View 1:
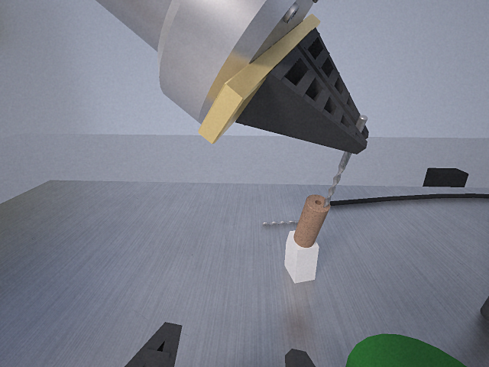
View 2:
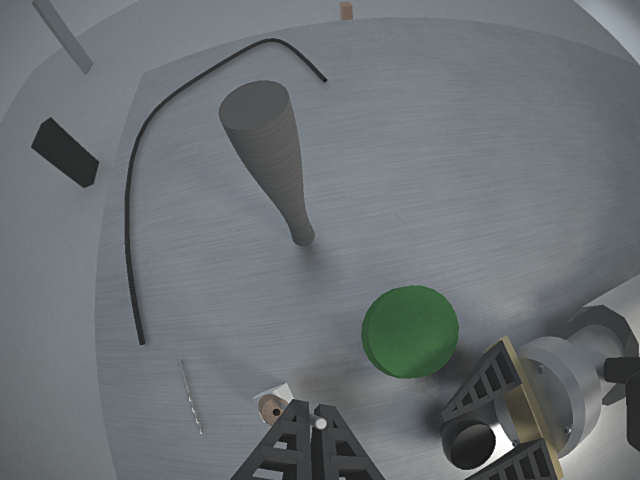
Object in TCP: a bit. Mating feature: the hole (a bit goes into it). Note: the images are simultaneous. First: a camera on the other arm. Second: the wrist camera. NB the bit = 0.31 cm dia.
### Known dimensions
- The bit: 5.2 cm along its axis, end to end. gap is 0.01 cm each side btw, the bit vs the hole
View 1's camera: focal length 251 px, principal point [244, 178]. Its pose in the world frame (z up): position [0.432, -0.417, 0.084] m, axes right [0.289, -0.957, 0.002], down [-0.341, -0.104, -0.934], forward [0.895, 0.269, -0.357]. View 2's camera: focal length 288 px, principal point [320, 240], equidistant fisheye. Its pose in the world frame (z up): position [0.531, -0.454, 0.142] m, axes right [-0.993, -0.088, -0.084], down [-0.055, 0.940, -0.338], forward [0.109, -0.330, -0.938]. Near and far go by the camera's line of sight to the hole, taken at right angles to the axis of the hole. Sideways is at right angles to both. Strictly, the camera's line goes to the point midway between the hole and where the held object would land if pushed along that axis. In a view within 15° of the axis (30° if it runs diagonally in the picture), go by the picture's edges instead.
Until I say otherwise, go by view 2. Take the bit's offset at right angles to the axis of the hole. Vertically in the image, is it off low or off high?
High

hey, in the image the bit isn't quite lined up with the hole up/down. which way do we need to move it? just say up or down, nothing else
down

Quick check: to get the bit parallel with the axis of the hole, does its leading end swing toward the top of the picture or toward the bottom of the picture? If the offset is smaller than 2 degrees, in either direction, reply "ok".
ok

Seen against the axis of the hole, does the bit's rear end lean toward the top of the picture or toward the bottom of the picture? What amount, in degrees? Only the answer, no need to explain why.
Down, 1 degree

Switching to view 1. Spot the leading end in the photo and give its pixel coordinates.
[324, 206]

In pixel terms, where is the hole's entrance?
[318, 202]

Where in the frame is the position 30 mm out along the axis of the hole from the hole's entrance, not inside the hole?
[336, 155]

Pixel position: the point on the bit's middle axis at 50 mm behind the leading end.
[361, 121]

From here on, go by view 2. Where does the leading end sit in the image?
[281, 404]

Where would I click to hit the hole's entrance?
[276, 412]

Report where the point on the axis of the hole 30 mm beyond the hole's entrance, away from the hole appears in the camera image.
[286, 422]

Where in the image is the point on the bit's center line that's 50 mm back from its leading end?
[318, 422]

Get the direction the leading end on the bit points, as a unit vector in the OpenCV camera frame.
[-0.31, 0.44, 0.84]

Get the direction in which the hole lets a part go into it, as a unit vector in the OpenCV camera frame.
[-0.24, 0.46, 0.85]

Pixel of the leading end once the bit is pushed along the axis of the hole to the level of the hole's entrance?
[281, 404]

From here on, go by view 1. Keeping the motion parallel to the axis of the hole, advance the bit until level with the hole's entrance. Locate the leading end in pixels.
[324, 206]

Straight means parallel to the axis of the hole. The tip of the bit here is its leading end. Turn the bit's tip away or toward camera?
toward

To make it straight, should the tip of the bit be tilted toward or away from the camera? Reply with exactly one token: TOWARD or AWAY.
TOWARD
